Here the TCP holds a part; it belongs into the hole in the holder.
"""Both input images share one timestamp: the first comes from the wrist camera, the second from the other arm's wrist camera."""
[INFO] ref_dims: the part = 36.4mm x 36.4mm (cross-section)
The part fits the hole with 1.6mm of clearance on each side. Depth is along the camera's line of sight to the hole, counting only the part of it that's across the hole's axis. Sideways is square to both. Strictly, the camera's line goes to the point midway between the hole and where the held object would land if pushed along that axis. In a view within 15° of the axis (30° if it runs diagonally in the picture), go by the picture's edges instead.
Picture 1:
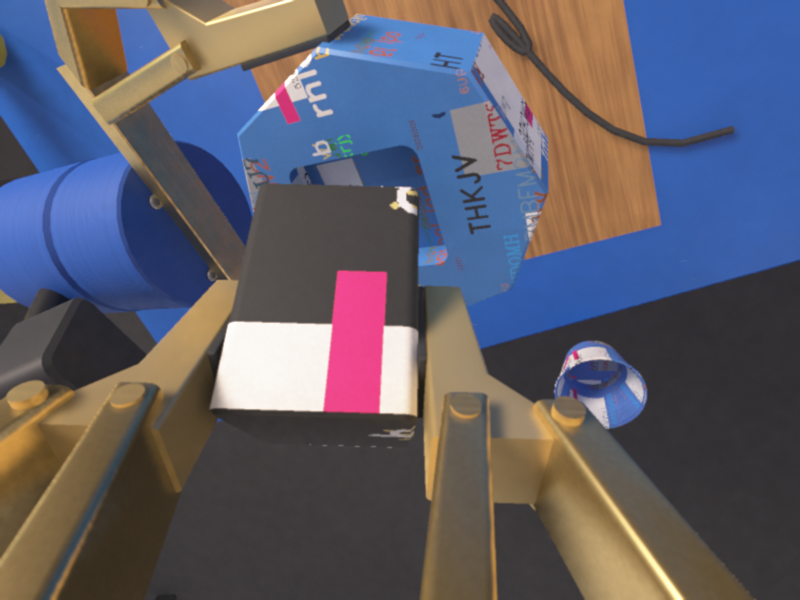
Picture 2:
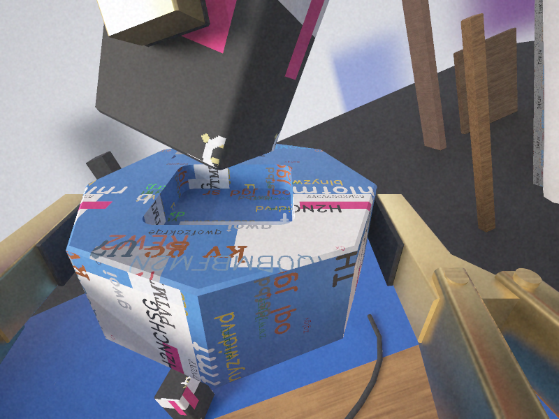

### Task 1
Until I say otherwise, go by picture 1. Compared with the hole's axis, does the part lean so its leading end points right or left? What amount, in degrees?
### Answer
17 degrees left

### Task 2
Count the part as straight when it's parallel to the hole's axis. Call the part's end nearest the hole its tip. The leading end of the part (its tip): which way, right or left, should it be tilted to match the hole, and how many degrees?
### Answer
Right, 17°

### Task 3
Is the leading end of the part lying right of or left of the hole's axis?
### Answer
left

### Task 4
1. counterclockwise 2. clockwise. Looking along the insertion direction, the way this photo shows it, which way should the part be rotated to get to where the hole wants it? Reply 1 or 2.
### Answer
1

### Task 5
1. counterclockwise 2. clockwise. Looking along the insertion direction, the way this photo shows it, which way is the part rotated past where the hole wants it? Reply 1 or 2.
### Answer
2

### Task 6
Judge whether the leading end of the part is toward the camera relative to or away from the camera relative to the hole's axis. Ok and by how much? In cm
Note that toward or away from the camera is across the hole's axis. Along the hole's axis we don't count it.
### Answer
0.62 cm toward

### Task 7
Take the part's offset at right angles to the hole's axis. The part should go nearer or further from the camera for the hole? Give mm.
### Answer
Further, 6.2 mm.

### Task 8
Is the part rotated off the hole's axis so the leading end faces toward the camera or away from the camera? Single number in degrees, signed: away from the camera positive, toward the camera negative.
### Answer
-12
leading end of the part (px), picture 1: (346, 230)
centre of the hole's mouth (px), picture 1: (370, 218)
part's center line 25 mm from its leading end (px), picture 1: (337, 318)
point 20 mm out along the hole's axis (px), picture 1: (350, 261)
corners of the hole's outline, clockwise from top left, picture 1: (284, 170), (414, 142), (450, 263), (338, 274)
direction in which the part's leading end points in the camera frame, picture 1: [0.03, -0.90, 0.44]
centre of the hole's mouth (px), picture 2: (227, 189)
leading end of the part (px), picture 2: (196, 134)
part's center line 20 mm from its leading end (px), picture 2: (215, 59)
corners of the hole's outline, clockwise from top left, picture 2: (181, 164), (290, 164), (295, 224), (136, 224)
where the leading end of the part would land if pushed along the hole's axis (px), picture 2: (204, 187)
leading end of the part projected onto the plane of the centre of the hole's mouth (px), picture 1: (364, 196)
